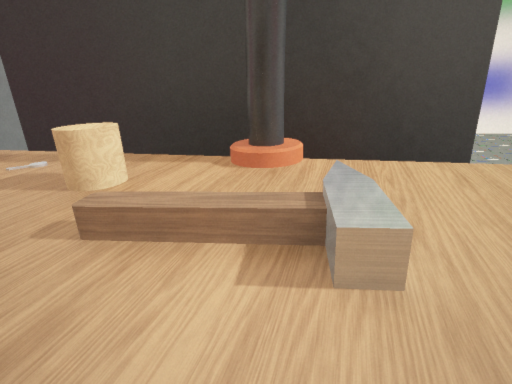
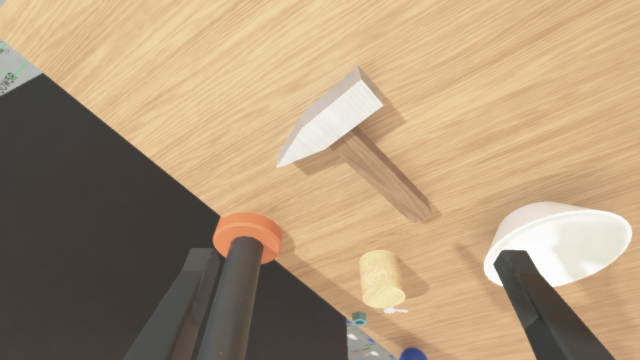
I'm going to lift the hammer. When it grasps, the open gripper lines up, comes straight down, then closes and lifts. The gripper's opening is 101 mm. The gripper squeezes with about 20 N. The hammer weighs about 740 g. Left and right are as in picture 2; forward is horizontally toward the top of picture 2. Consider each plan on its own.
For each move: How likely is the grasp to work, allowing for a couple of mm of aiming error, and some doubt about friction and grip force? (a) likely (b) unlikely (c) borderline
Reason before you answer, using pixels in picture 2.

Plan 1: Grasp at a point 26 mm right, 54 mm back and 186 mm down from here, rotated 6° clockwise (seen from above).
Open fingertips: [311, 120] and [417, 129]
Their height above the table: 15 mm
Way in: a finger hits the hammer at [308, 132].
Answer: b

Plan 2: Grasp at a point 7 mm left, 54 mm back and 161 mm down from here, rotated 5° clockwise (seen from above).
Open fingertips: [272, 134] and [387, 142]
Their height above the table: 40 mm
Way in: clear.
Between the pads: nothing. They close 10 mm short of it.
Answer: b
